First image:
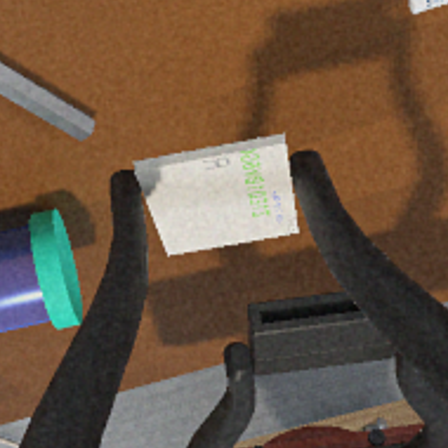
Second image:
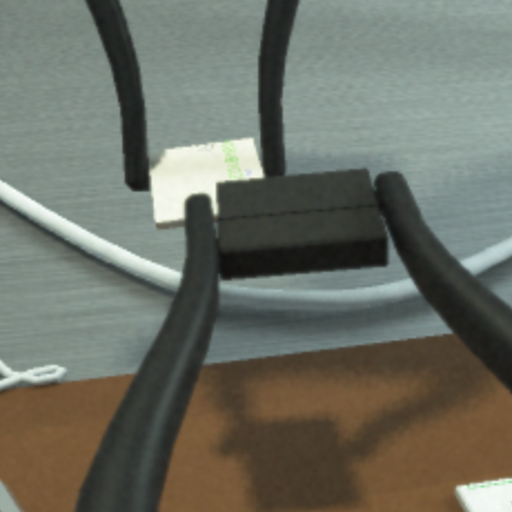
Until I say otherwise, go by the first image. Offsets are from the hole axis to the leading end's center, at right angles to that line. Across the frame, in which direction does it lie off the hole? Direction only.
left
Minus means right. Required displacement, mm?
-17.6 mm
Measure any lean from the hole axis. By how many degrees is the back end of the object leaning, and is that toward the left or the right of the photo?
5°, toward the left.
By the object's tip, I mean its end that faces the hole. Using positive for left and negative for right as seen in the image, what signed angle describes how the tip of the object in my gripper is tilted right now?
-5°
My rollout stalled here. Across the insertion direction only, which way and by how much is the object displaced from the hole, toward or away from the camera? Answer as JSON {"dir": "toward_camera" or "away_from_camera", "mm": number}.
{"dir": "away_from_camera", "mm": 8.2}
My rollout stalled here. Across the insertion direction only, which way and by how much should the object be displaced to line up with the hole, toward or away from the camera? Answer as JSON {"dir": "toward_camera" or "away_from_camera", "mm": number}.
{"dir": "toward_camera", "mm": 8.2}
